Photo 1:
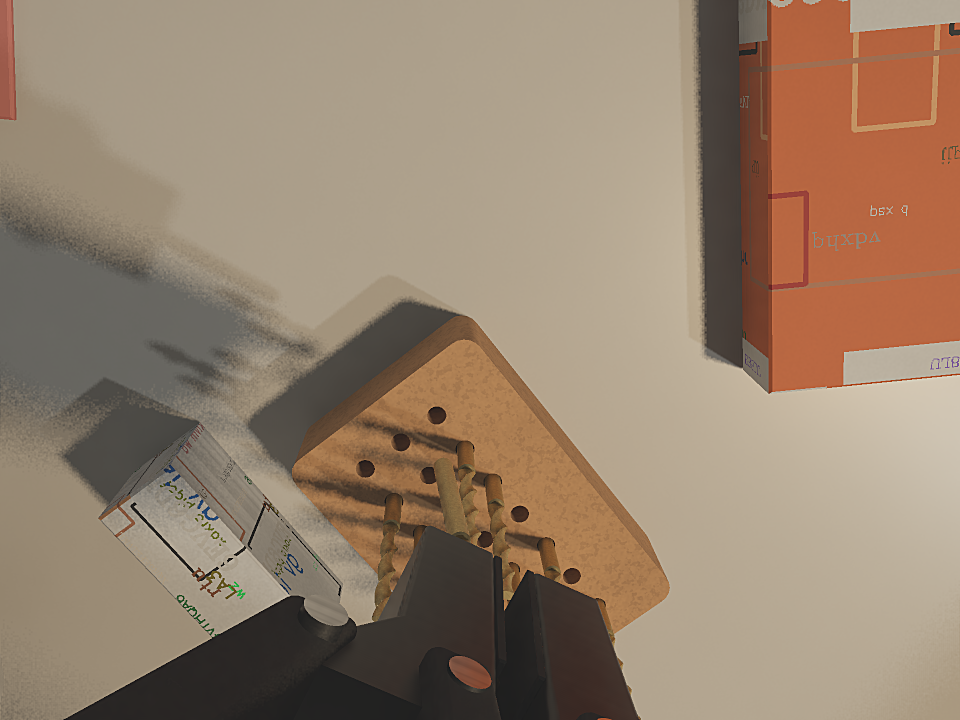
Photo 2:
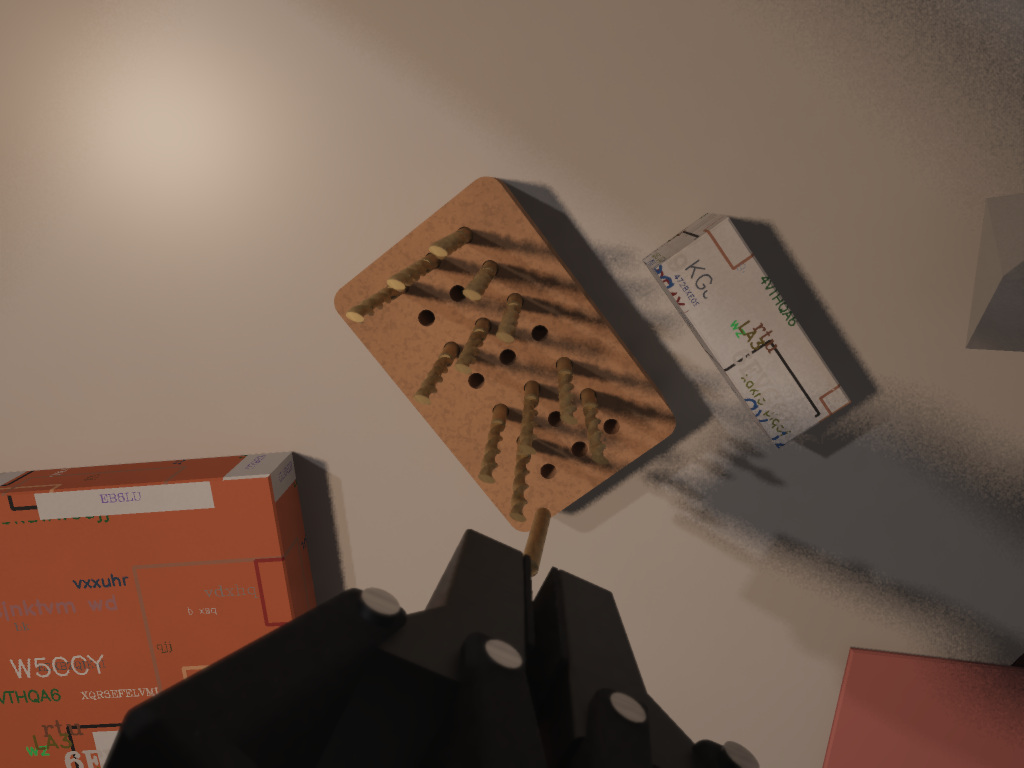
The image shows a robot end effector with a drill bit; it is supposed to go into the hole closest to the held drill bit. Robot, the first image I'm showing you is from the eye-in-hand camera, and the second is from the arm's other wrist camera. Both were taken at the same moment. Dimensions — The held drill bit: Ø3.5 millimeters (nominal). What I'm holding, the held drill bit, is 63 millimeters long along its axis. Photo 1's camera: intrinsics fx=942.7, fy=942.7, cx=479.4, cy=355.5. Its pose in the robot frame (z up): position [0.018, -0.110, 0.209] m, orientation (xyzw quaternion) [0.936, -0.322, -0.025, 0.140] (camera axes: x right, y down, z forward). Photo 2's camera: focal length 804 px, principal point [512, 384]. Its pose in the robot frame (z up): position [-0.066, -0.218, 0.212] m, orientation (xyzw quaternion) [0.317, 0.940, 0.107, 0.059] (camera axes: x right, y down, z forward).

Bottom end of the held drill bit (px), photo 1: [442, 465]
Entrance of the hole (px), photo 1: [436, 415]
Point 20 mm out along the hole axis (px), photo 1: [436, 450]
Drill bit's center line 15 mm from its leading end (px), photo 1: [451, 503]
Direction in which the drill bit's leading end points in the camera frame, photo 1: [-0.13, -0.31, 0.94]
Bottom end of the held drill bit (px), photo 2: [543, 514]
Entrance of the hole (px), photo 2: [548, 471]
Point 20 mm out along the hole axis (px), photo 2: [548, 501]
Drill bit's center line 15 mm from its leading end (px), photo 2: [536, 541]
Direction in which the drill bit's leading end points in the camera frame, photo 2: [0.13, -0.20, 0.97]
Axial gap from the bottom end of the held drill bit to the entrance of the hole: 27.4 mm
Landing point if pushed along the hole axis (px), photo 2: [543, 471]
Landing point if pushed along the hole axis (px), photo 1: [442, 415]
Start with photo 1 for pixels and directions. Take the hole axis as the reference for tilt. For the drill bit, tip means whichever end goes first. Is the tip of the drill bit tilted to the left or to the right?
The tip is tilted to the left.
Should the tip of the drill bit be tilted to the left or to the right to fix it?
The tip should be tilted to the right.
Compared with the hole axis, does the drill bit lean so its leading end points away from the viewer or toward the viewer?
Toward
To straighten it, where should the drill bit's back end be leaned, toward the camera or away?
It should be leaned toward the camera.
